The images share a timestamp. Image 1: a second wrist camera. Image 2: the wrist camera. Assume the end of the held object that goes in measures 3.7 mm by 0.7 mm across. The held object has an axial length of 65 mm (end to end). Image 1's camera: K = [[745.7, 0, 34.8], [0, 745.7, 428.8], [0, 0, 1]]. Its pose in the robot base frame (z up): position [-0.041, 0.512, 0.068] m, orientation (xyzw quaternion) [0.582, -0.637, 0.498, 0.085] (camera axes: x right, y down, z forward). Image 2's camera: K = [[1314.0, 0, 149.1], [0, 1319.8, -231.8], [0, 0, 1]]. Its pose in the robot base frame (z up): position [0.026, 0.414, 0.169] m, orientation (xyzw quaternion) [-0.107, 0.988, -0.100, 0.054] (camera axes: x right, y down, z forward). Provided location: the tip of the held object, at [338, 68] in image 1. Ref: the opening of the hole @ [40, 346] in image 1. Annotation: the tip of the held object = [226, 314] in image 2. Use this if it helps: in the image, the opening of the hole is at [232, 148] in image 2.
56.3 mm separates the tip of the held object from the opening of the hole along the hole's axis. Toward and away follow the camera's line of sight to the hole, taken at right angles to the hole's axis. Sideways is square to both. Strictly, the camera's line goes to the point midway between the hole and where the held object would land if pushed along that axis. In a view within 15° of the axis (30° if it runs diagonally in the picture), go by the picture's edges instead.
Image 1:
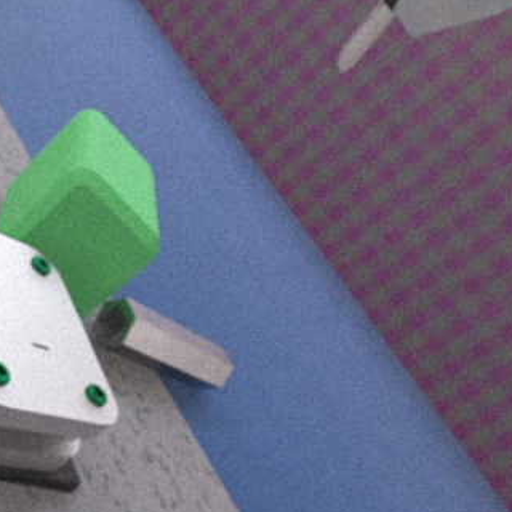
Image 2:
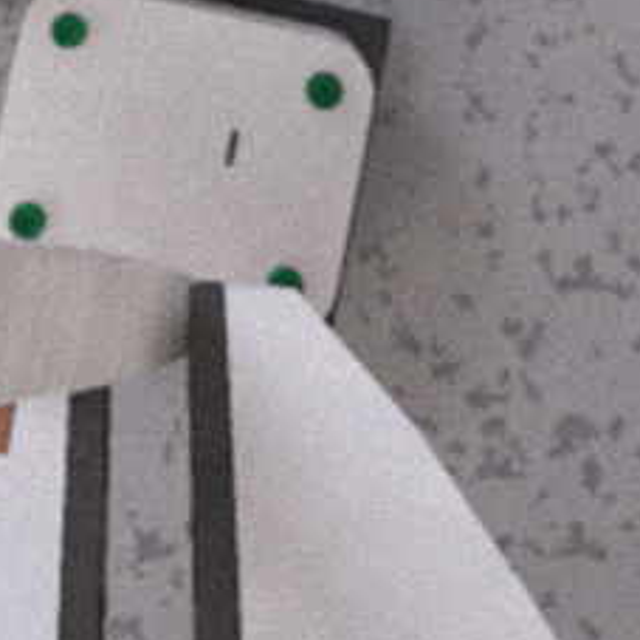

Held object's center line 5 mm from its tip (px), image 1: [369, 30]
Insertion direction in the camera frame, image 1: [-0.62, 0.55, 0.56]
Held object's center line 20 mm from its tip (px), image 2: [115, 316]

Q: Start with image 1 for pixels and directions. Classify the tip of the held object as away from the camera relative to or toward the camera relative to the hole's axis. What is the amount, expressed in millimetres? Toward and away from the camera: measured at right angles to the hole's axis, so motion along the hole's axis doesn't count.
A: 2.5 mm toward

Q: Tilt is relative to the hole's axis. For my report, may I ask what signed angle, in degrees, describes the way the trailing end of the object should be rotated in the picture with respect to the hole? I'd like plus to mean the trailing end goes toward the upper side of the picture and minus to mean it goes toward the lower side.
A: -6.8°
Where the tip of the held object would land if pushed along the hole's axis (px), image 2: [251, 164]

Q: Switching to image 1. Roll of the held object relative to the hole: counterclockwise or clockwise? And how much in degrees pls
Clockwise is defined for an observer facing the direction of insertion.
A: 5.8° counterclockwise

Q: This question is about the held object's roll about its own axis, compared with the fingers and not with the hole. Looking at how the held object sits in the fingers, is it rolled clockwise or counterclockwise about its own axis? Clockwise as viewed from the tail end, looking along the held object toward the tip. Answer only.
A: Clockwise

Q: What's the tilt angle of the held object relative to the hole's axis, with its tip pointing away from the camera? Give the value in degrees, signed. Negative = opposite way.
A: -20.1
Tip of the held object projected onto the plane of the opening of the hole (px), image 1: [40, 356]
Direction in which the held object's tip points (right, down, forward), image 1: [-0.62, 0.75, 0.25]
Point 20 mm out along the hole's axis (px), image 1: [125, 263]

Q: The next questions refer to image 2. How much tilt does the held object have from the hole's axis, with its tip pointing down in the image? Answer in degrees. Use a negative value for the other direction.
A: +14.5

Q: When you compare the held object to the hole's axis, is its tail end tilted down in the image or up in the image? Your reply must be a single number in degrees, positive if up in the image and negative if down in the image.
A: +14.5

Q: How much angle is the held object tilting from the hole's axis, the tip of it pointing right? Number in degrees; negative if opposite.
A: +15.2

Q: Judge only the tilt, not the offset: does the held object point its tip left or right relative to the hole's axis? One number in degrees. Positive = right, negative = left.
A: +15.2

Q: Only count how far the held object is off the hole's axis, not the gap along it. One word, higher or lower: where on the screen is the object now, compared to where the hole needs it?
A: lower

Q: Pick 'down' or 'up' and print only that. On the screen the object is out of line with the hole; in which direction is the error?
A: down
